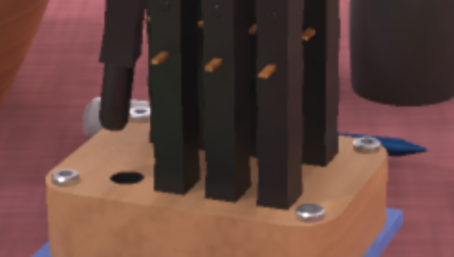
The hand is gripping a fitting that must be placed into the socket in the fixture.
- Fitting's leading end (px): (112, 127)
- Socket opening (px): (127, 177)
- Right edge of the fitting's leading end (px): (123, 128)
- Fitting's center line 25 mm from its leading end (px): (125, 13)
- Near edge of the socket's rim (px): (127, 184)
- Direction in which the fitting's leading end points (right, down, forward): [-0.15, 0.92, 0.35]
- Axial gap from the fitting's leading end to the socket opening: 11.7 mm
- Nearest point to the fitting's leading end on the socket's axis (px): (125, 126)
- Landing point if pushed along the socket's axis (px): (114, 178)

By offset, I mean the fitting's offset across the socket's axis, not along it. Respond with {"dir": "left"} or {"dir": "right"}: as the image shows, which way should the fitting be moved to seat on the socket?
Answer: {"dir": "right"}

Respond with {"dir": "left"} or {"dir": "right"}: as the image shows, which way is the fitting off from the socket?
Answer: {"dir": "left"}

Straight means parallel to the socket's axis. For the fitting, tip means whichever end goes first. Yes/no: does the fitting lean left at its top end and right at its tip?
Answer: no

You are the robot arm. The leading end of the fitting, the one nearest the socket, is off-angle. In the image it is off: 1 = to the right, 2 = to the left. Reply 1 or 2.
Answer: 2
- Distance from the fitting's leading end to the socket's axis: 2.6 mm
